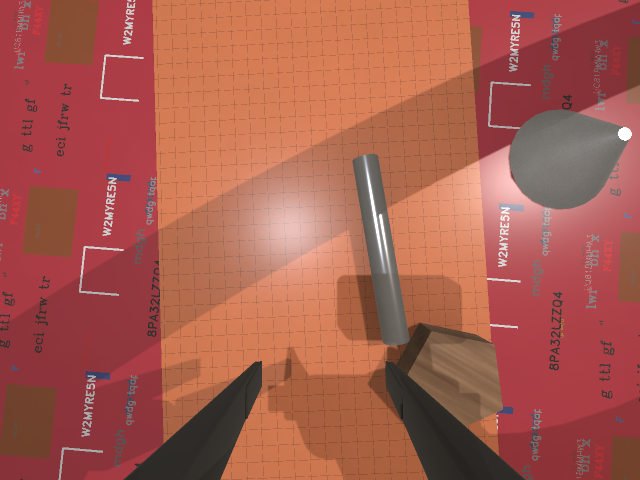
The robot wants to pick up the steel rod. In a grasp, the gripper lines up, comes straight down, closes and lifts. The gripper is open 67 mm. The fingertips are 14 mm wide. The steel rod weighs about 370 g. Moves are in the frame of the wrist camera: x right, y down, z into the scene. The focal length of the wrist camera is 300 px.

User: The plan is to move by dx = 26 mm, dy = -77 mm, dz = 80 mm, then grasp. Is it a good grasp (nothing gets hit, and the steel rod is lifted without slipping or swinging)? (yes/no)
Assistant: yes

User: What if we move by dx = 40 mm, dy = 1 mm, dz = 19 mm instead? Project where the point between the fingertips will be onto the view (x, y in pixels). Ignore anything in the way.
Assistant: (389, 360)

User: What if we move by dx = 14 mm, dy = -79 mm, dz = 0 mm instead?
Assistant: (350, 228)
